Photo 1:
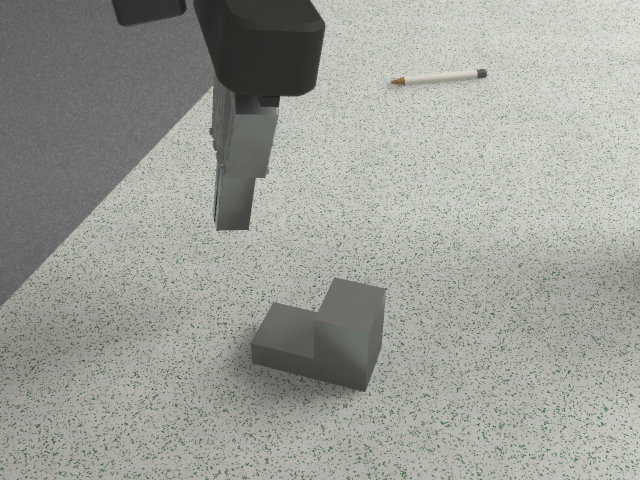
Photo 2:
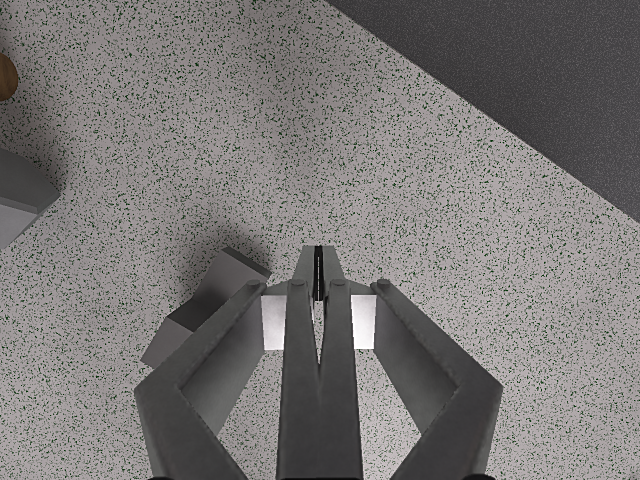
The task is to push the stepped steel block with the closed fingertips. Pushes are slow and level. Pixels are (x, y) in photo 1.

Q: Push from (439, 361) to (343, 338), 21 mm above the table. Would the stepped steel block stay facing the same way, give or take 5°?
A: Yes
